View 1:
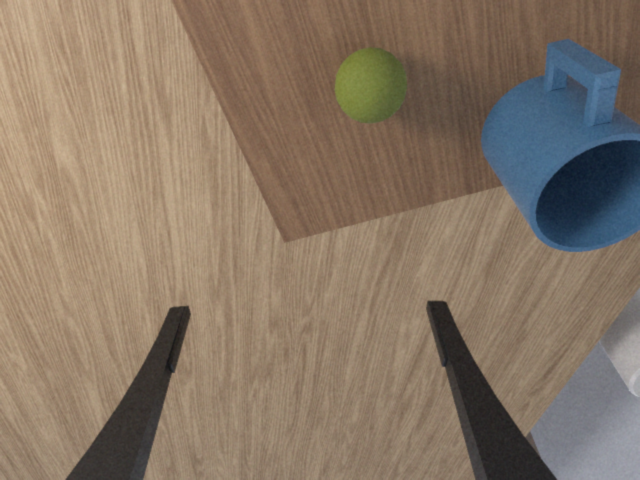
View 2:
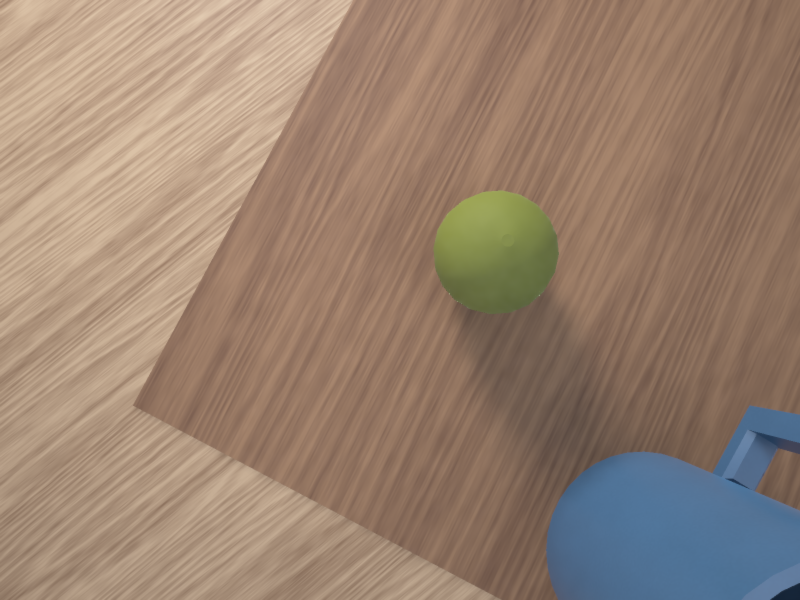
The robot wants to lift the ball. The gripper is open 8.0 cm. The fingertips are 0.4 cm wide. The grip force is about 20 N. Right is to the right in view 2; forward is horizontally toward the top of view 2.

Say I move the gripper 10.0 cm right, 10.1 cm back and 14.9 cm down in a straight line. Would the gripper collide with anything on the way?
Yes.
